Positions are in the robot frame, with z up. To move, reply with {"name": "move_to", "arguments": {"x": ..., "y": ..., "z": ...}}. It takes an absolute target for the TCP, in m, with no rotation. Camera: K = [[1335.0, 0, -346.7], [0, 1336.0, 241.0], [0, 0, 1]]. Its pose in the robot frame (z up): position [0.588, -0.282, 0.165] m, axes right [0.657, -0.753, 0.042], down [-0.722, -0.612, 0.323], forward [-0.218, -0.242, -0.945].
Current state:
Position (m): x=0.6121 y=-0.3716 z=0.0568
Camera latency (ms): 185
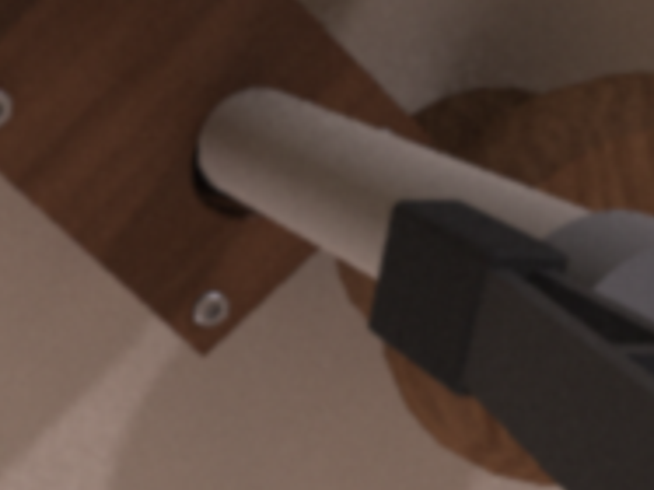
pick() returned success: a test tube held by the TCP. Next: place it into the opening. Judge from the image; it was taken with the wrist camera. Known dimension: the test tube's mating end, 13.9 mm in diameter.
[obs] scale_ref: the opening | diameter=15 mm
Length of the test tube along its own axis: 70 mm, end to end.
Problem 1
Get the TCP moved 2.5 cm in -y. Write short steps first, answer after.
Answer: Now at x=0.6121 y=-0.3716 z=0.0568
Move by x=0.0000 y=-0.0250 z=0.0000
x: 0.6121 + 0.0000 = 0.6121
y: -0.3716 - 0.0250 = -0.3966
z: 0.0568 + 0.0000 = 0.0568
=> {"name": "move_to", "arguments": {"x": 0.6121, "y": -0.3966, "z": 0.0568}}
